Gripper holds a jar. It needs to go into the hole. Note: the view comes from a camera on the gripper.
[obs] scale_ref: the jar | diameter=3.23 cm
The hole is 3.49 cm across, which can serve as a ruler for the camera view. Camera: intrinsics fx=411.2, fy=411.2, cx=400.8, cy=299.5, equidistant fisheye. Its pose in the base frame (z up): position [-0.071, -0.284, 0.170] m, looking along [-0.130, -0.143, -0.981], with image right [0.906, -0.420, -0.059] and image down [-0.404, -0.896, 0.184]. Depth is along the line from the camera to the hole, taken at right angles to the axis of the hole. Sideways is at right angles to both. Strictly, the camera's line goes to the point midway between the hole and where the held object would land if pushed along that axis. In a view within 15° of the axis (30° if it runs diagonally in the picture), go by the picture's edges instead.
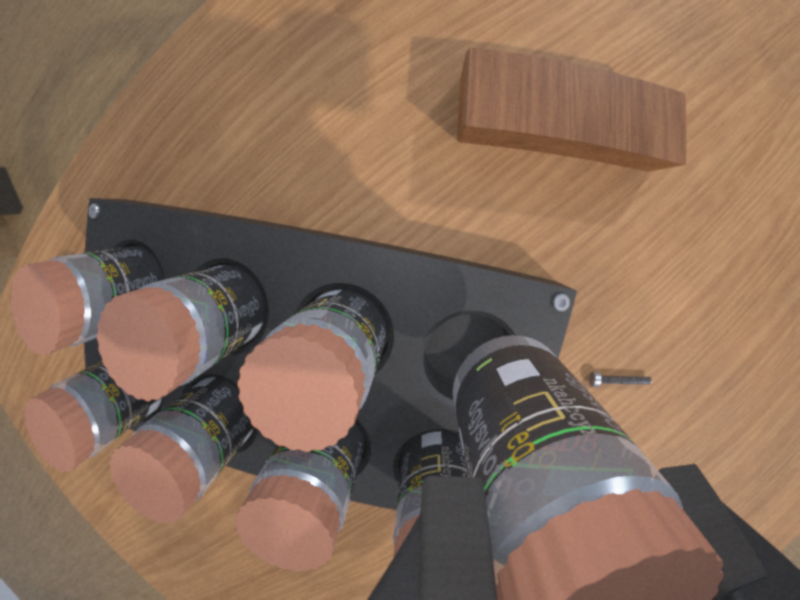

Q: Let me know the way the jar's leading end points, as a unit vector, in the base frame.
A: [-0.01, 0.03, -1.00]
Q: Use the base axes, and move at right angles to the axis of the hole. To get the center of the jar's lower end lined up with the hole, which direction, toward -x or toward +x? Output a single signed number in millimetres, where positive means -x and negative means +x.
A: 8
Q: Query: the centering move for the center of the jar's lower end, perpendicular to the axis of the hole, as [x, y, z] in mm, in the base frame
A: [-8.4, -0.9, 0.0]
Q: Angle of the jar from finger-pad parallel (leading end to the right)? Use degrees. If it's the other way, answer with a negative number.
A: -2
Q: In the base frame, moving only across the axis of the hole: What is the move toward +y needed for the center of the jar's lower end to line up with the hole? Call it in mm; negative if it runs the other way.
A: -1
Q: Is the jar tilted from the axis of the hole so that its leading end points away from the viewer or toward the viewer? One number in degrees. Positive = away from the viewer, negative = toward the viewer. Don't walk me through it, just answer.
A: -2
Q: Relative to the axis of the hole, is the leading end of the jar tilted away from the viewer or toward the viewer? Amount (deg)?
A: 2° toward
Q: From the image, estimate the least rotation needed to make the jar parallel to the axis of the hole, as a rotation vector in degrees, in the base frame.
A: [-2, -1, 0]
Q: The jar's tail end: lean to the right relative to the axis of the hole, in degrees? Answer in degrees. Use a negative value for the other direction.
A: 1
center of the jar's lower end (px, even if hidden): (507, 386)
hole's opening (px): (470, 361)
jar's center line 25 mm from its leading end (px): (529, 429)
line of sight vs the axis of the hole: 20°
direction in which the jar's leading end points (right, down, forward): [0.03, -0.21, 0.98]
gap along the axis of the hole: 35 mm
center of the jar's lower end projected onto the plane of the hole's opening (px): (490, 350)
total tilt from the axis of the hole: 2°
